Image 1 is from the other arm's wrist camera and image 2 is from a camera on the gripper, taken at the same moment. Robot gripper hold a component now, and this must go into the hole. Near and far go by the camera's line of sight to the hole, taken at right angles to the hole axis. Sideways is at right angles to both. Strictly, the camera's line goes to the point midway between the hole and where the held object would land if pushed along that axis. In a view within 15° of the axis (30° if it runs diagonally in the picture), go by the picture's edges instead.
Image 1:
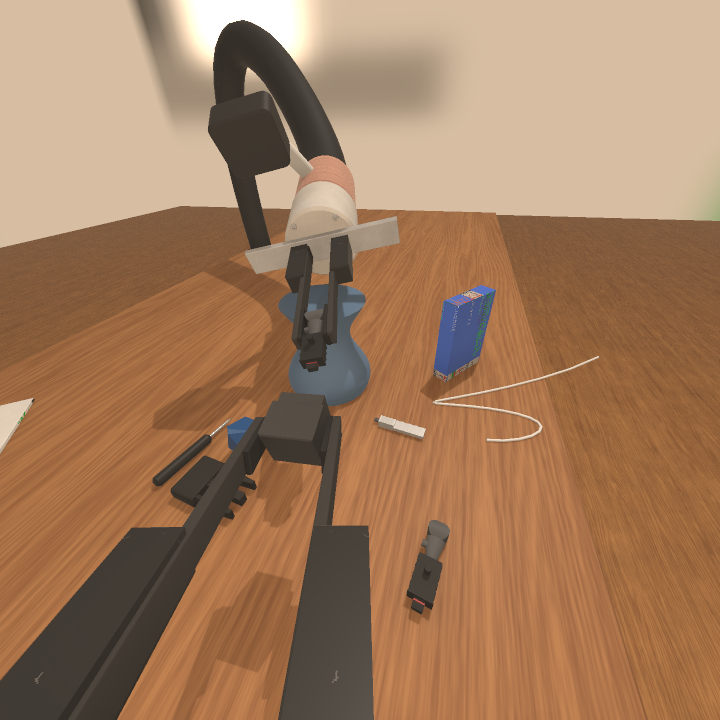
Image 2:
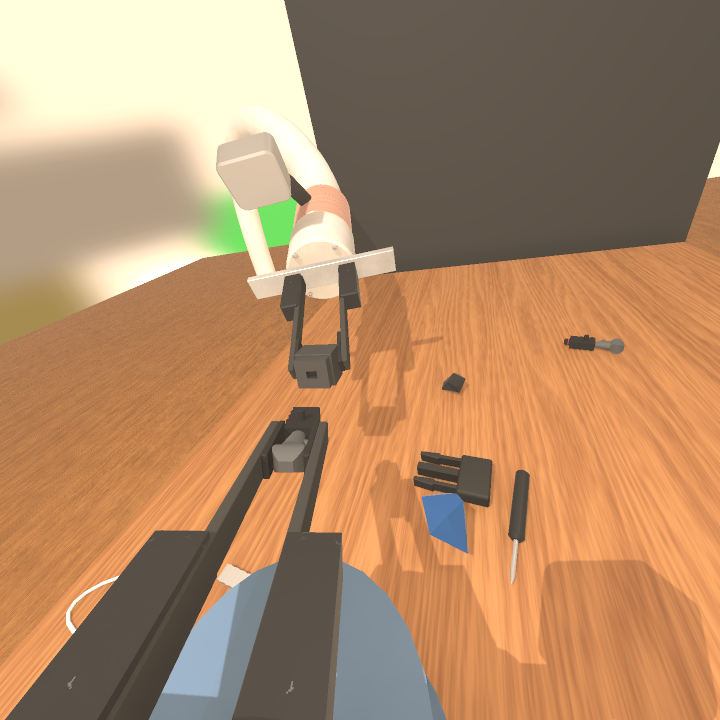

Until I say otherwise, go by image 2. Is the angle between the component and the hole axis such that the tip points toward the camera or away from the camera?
Away
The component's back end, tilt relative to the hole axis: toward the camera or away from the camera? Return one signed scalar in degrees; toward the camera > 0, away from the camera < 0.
12
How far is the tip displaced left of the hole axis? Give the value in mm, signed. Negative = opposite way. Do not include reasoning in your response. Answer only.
-10.0
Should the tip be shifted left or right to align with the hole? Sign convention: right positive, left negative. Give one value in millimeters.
-10.0
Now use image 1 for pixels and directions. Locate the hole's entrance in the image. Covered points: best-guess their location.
[307, 405]
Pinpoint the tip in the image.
[312, 369]
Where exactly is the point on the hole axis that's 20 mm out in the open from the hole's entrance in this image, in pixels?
[318, 374]
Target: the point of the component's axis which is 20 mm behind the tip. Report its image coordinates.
[314, 343]
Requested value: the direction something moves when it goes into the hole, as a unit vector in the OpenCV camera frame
[-0.17, 0.71, -0.68]
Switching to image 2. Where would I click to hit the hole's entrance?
[311, 374]
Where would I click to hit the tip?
[308, 409]
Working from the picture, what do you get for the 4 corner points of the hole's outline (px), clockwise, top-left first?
[305, 371], [316, 371], [317, 378], [307, 378]
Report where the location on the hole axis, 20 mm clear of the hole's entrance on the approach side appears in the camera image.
[299, 390]
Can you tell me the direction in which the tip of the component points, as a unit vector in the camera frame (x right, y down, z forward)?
[0.02, -0.29, 0.96]
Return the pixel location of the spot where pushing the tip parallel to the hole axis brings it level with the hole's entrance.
[325, 384]
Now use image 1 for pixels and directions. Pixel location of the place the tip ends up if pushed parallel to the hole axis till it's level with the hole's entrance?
[295, 412]
